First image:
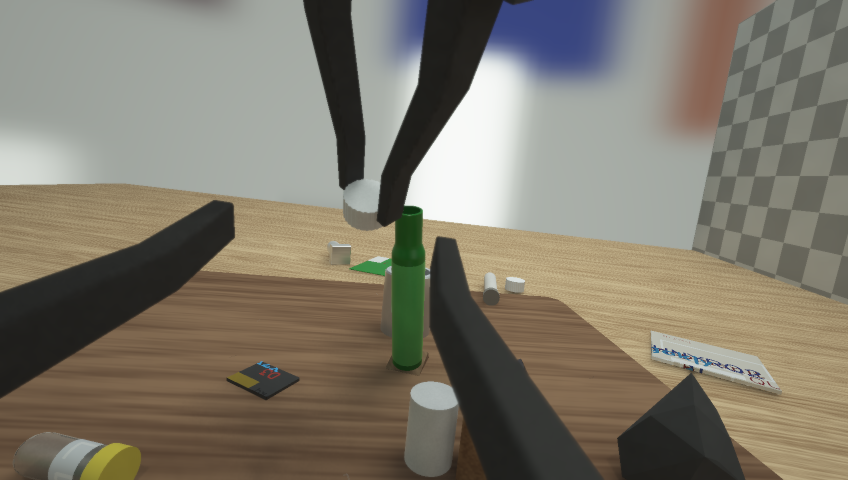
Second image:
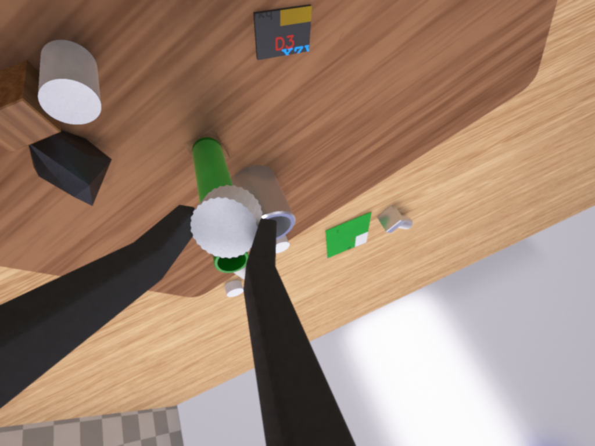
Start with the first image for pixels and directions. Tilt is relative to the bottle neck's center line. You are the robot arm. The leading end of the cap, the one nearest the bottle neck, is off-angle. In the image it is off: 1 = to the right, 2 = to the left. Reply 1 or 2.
2
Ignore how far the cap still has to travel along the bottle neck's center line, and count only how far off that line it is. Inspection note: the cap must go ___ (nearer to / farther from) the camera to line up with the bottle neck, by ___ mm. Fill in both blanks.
Farther from, 24.3 mm
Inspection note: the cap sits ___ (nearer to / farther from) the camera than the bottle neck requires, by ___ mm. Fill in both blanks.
Nearer to, 24.3 mm
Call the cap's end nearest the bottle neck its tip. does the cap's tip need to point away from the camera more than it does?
no
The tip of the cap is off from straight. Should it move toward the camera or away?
toward
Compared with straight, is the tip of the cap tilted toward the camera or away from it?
The tip is tilted 25° away from the camera.
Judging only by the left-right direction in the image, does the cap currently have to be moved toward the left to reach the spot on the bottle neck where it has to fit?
No
